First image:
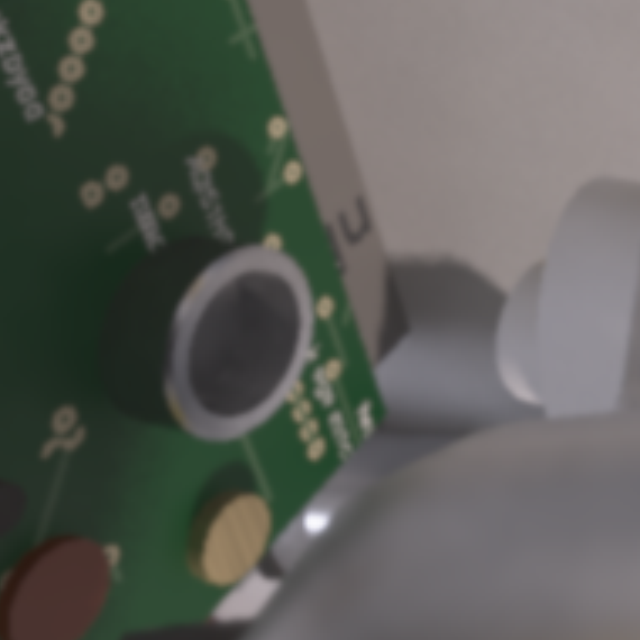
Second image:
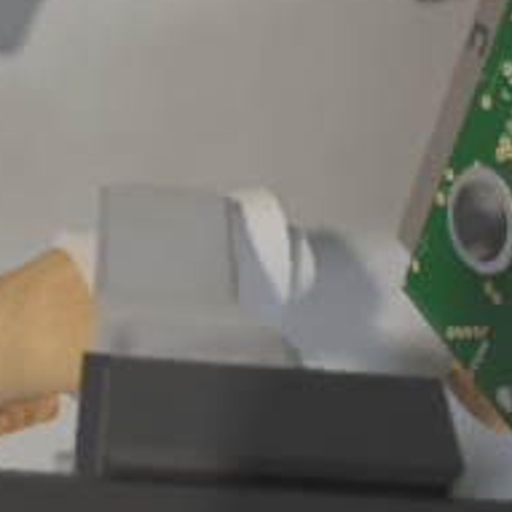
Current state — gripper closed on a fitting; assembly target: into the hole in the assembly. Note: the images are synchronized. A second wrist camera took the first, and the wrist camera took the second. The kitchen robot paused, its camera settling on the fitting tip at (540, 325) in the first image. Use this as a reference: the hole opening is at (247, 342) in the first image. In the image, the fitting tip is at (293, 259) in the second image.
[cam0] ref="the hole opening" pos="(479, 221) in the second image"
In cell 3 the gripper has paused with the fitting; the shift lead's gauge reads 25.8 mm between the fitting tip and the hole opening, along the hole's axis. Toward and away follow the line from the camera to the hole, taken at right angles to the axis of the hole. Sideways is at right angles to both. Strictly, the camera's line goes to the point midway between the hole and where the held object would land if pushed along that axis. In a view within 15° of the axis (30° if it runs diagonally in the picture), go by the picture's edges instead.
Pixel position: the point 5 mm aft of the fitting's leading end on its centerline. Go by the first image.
(599, 341)
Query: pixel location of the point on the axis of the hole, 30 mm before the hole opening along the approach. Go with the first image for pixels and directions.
(581, 409)
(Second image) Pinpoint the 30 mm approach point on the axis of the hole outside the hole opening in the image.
(281, 259)
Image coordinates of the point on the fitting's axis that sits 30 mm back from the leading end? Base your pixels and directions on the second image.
(83, 317)
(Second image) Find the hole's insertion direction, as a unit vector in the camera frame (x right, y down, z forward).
[0.93, -0.18, 0.33]
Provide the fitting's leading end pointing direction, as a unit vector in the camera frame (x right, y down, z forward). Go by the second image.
[0.89, -0.24, 0.39]
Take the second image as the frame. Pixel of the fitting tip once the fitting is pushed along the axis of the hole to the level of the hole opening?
(457, 227)
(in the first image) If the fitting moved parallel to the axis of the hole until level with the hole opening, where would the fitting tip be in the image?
(261, 278)
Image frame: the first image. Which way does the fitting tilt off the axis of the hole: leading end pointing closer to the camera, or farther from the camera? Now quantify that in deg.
Farther, 4 deg
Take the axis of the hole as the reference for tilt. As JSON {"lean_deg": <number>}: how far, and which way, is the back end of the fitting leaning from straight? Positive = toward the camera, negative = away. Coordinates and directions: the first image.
{"lean_deg": 4}
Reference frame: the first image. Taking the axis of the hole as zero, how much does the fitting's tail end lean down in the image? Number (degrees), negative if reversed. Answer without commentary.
4
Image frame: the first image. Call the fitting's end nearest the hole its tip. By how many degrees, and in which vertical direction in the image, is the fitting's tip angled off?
4° up
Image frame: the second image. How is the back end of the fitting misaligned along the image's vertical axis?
Tilted down
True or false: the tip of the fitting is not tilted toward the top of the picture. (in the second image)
False
